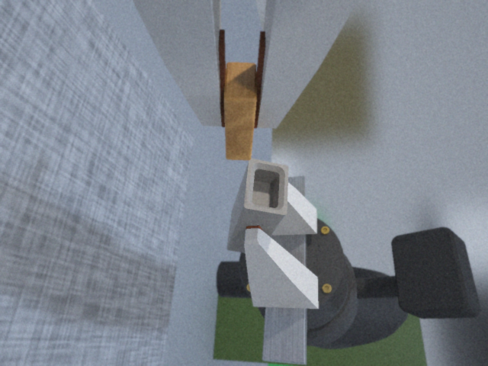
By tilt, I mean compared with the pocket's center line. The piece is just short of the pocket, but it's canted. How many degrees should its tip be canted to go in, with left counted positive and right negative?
+8°
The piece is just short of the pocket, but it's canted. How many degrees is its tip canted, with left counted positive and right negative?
-8°
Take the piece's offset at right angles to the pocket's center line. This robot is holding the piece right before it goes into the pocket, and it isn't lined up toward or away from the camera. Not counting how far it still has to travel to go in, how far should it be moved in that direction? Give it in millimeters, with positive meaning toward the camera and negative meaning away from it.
+5.4 mm
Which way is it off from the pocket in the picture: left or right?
Left
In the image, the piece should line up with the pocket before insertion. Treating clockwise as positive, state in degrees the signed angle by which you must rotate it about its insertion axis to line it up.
+5°
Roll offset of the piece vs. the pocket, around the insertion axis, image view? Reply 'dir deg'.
ccw 5
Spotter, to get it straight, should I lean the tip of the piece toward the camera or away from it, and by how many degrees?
Toward the camera, 4°
